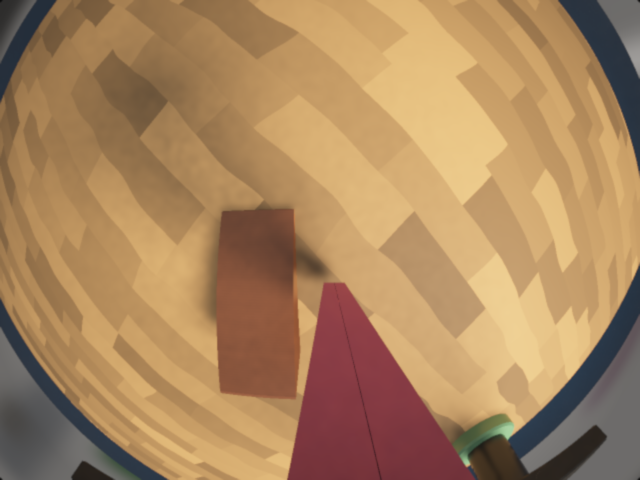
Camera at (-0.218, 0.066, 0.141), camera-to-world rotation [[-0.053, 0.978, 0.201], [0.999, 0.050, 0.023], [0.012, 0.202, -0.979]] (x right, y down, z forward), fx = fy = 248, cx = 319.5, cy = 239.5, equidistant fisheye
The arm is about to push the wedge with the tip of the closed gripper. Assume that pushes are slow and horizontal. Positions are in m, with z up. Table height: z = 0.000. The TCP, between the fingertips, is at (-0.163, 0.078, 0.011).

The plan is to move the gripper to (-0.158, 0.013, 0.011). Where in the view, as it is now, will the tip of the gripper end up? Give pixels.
(223, 288)

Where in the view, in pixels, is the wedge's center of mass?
(259, 319)

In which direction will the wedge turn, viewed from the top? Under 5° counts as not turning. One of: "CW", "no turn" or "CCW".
CCW

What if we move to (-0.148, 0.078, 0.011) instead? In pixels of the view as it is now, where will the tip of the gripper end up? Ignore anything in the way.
(331, 312)

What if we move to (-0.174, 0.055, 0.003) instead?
(294, 264)

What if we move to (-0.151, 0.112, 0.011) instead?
(387, 307)
